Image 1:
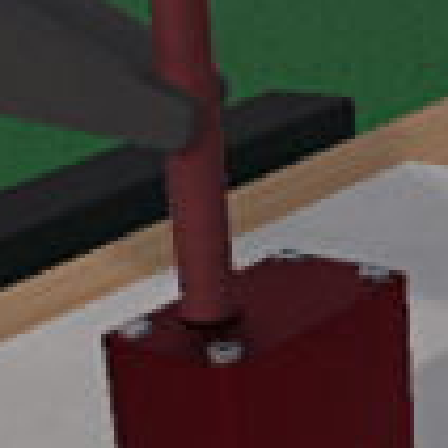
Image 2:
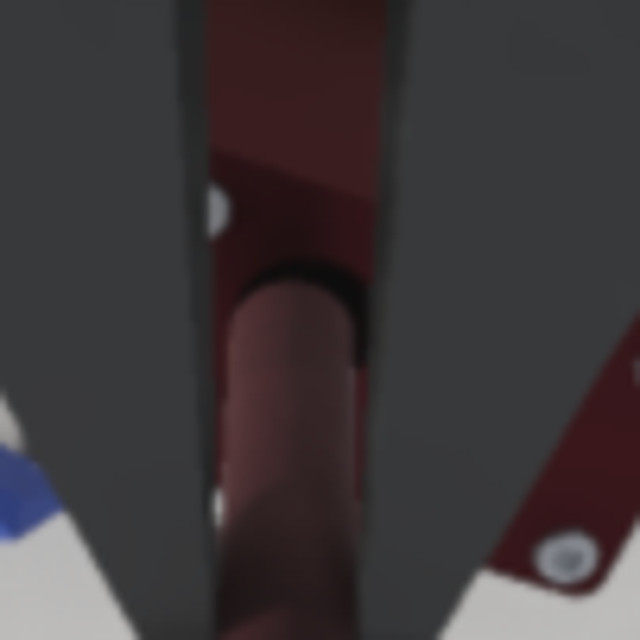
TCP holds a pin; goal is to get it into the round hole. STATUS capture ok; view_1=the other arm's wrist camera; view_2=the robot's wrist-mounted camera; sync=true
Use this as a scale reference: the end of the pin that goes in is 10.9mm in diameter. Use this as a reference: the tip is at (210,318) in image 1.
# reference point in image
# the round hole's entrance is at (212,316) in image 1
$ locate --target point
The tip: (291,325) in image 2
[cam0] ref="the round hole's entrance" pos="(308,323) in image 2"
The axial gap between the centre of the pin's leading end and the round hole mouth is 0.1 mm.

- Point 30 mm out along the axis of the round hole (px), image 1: (197,166)
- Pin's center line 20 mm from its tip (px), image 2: (289,452)
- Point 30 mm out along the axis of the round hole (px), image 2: (307,521)
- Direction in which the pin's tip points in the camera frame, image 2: [0.00, -0.63, 0.78]
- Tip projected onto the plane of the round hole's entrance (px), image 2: (291,324)
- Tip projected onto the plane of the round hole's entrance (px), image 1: (210,319)

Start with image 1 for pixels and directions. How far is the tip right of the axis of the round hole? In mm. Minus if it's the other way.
-0.5

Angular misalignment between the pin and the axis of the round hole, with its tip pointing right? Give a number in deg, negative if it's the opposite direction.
0

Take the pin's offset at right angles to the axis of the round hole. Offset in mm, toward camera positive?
1.4 mm

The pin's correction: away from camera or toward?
Away from the camera.
